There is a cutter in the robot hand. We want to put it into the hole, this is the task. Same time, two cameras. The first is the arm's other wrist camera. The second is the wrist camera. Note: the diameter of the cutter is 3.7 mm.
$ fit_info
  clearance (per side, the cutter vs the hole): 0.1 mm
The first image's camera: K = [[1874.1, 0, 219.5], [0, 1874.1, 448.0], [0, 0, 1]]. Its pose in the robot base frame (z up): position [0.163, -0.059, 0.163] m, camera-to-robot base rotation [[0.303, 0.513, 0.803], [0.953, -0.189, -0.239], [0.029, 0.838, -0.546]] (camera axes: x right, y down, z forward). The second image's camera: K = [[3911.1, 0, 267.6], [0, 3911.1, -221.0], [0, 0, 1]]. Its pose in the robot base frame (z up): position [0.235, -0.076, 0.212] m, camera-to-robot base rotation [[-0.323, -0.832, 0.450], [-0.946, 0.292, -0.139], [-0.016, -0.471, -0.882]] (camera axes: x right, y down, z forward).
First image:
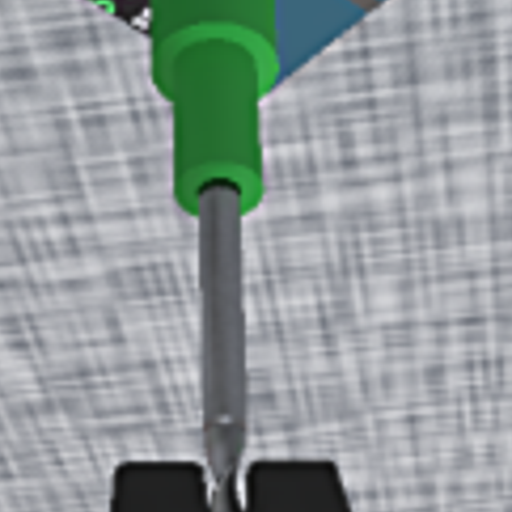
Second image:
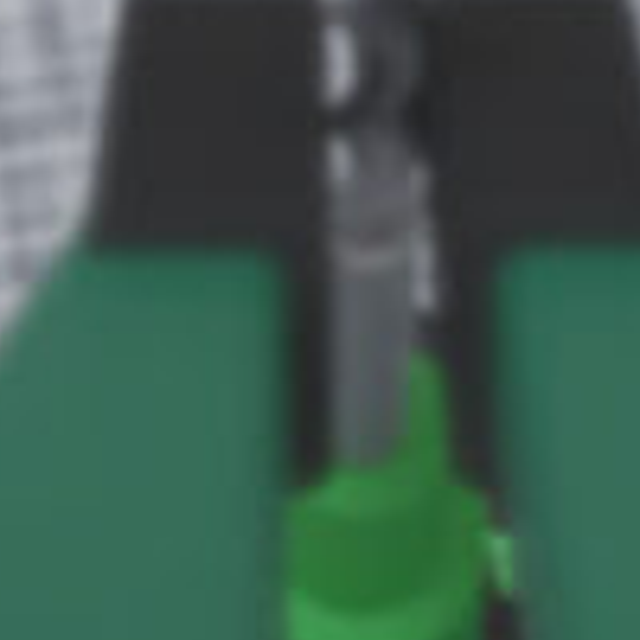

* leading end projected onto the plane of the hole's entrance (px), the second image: (360, 436)
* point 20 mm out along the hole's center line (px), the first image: (225, 375)
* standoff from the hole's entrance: 1.1 mm
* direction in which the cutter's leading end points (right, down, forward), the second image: [0.01, 0.45, 0.89]
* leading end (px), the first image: (219, 198)
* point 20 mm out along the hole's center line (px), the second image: (362, 253)
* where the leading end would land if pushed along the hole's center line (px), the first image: (218, 188)
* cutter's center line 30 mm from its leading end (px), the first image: (226, 481)
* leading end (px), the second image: (360, 427)
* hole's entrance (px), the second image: (360, 424)
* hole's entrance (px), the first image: (218, 192)
